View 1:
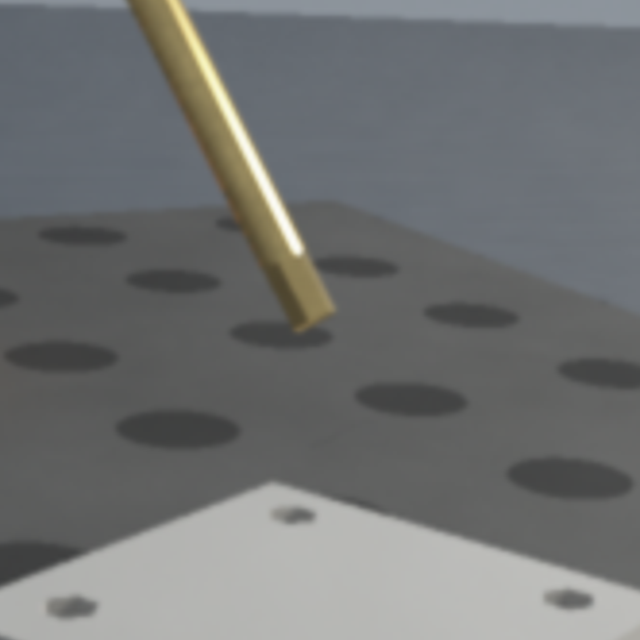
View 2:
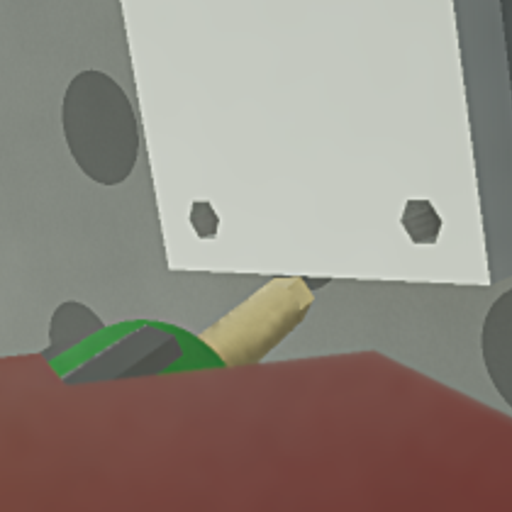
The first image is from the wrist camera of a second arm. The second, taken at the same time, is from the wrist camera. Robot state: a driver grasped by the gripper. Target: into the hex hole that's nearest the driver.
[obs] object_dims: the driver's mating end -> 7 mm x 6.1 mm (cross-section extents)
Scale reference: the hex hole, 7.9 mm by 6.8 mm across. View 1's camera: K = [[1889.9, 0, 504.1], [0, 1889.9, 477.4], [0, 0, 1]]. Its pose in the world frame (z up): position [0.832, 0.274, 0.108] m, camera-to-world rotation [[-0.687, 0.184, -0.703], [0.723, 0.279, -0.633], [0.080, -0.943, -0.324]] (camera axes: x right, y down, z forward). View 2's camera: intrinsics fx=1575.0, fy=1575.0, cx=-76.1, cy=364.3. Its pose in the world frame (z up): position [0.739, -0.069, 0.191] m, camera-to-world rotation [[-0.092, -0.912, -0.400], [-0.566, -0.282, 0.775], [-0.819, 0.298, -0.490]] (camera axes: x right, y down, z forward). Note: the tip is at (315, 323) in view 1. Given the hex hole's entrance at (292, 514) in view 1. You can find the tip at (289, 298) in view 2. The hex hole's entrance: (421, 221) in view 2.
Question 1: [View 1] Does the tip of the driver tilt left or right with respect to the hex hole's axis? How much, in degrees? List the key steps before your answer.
Tip at (315, 323)
30 mm back along its center line: (221, 134)
If it were straight, that would be at (325, 114)
The difference has a component of 105.3 px left
At about 7.15 px/mm, that's 105.3 / 7.15 = 14.7 mm
Its back end leans asin(14.7 / 30) = 29° that way, so its tip points right
=> 29° right
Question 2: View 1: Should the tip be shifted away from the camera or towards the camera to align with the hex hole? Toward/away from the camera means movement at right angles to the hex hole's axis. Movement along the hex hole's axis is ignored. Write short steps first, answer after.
View 1: tip at (315, 323), hex hole at (292, 514)
View 2: tip at (289, 298), hex hole at (421, 221)
Let g be the gap along the axis, d the offset away from view 1's camera, and s the offset to the right in view 1
s ≈ 2.1 mm
In view 1 it looks 27.8 mm out along the axis: 0.94 g + 0.35 d = 27.8
In view 2 it looks 3.5 mm across the axis (down is positive): 0.94 d + 0.33 s = 3.5
Solving: g = 28.5 mm, d = 3.0 mm
=> towards
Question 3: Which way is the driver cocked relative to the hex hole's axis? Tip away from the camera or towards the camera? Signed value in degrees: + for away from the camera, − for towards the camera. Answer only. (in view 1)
-17
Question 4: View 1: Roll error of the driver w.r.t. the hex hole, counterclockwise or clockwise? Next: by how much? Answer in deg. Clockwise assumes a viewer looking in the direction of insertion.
3° clockwise
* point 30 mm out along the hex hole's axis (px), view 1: (301, 317)
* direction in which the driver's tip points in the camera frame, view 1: [0.44, 0.89, 0.09]
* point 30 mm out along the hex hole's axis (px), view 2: (277, 276)
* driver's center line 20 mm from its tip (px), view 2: (257, 325)
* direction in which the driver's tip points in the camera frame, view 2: [0.41, -0.21, 0.89]
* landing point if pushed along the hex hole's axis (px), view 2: (425, 245)
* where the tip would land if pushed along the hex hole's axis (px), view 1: (306, 508)
